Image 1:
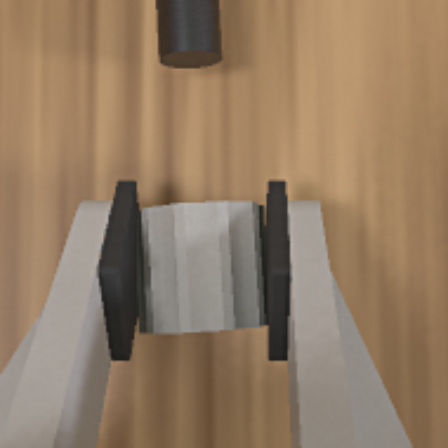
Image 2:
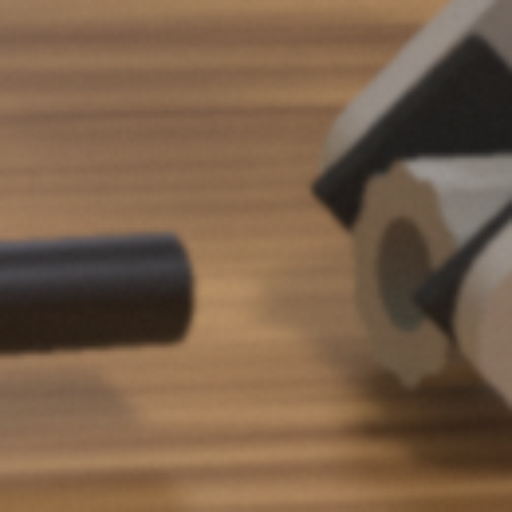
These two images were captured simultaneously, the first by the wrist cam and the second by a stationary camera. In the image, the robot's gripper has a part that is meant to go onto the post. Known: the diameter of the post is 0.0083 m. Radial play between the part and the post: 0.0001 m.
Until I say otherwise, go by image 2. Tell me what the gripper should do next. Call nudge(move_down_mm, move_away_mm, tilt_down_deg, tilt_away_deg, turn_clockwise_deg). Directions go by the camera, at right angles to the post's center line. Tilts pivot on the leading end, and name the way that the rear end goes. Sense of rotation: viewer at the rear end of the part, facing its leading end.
nudge(0.0, -0.1, 0, 0, 0)
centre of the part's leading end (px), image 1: (199, 209)
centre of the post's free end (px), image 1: (190, 60)
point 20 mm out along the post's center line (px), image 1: (199, 213)
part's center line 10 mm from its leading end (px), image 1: (203, 287)
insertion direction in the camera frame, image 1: [-0.06, -0.99, 0.09]
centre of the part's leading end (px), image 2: (404, 274)
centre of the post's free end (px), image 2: (170, 288)
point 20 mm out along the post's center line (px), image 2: (411, 273)
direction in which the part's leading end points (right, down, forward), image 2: [-0.92, 0.00, -0.38]
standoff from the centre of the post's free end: 19.4 mm
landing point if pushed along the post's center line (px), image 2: (169, 288)
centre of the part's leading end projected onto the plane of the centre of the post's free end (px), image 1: (191, 60)

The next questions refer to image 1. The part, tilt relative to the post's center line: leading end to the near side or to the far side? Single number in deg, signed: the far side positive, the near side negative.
0
